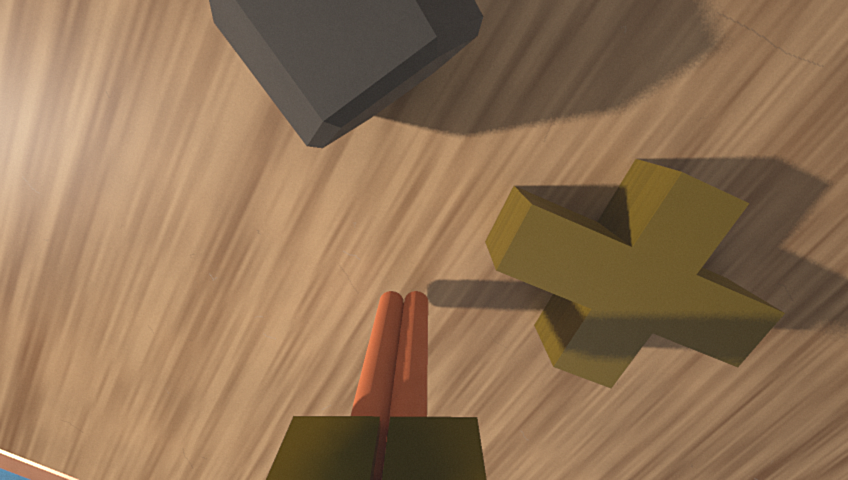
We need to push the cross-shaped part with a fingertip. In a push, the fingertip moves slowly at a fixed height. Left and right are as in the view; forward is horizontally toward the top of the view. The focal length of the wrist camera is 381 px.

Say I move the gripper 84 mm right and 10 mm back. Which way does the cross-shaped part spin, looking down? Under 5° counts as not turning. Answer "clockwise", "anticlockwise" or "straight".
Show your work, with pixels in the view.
The push goes from (404, 304) to (624, 329).
In the view, it goes mostly right.
The center of mass is at (623, 274). Projected to the push's height, it's at (619, 270).
The push's line passes below the center of mass.
Pushing right, below the center of mass, turns it counterclockwise.
Answer: anticlockwise

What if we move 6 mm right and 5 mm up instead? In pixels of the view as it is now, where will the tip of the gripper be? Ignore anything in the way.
(420, 311)
